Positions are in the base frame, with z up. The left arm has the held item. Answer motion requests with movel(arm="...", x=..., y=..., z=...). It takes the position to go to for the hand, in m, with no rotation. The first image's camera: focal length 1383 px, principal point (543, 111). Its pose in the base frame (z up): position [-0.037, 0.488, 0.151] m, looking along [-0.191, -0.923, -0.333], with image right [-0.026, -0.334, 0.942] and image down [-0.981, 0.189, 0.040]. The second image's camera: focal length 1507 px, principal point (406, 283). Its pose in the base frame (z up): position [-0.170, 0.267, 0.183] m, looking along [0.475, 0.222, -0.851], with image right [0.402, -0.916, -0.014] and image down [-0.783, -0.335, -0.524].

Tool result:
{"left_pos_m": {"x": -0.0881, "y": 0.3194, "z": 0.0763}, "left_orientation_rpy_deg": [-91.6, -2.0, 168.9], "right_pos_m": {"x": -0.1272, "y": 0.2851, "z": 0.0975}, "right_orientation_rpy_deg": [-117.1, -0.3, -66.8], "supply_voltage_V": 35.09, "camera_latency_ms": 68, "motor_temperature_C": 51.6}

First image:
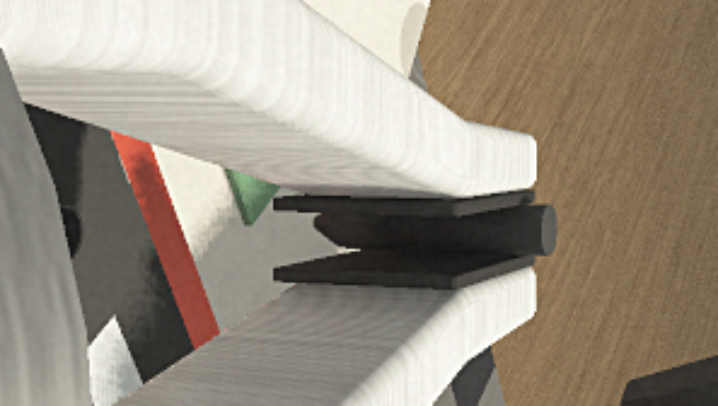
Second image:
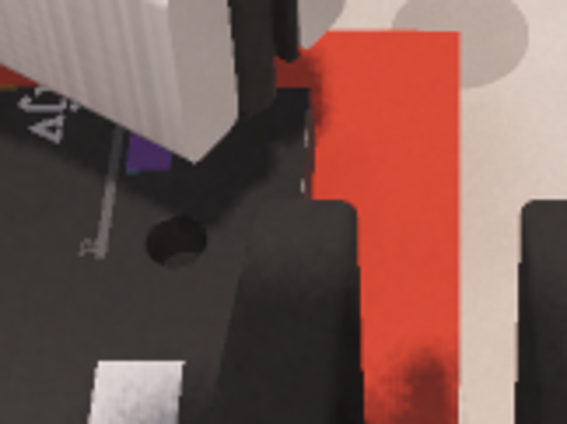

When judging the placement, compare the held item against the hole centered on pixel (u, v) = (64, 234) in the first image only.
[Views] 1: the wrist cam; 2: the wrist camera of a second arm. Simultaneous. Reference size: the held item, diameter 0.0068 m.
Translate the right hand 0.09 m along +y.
movel(arm="right", x=-0.1272, y=0.3751, z=0.0975)

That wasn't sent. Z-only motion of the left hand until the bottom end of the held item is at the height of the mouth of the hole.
movel(arm="left", x=-0.0881, y=0.3194, z=0.0446)
